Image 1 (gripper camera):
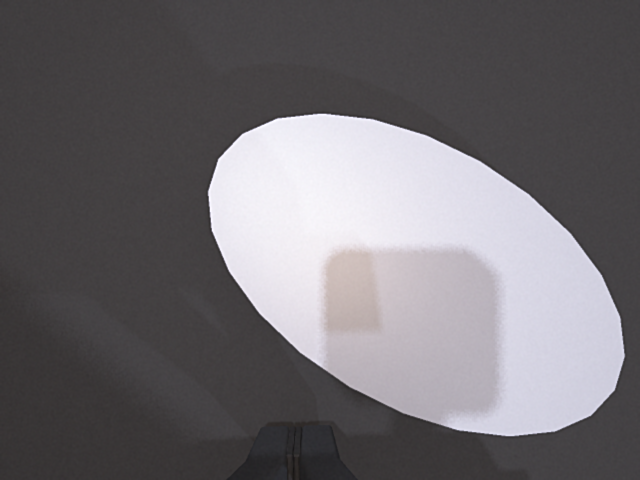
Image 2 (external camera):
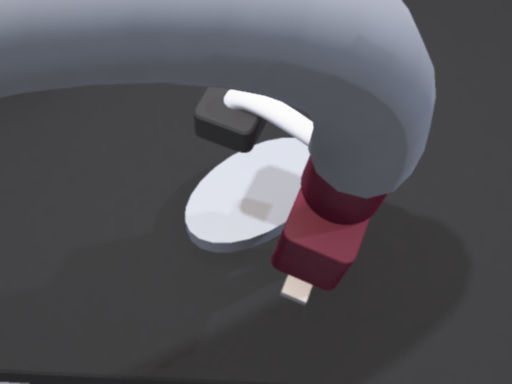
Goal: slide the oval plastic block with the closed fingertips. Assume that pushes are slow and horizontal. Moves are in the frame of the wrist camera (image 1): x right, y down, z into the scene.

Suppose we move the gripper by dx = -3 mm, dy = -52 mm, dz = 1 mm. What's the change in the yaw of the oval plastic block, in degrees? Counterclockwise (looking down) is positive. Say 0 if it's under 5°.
-23

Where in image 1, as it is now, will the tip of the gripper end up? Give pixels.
[288, 281]

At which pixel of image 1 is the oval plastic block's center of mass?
[408, 271]

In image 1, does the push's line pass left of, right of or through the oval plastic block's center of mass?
Left of it
